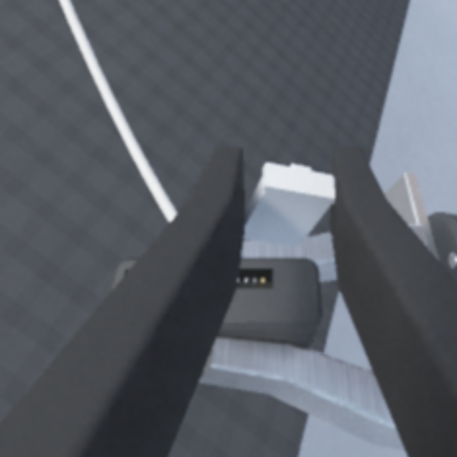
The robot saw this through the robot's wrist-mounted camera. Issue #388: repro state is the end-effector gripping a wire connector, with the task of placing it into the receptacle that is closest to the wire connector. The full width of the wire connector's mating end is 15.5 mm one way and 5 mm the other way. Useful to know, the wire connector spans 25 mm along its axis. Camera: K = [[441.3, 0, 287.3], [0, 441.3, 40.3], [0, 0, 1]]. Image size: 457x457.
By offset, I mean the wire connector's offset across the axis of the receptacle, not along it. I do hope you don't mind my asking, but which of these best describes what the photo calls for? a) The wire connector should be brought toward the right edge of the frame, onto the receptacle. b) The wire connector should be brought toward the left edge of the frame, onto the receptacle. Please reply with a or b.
b
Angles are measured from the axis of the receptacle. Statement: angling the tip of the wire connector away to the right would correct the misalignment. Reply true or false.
true
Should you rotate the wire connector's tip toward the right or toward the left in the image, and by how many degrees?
Toward the right, 15°
